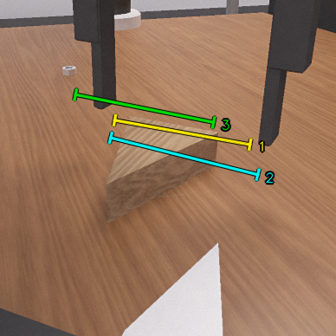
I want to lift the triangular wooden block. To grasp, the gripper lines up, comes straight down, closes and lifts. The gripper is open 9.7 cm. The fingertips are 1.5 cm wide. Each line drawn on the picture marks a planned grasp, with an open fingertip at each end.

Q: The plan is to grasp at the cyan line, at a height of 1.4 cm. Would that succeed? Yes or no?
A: Yes
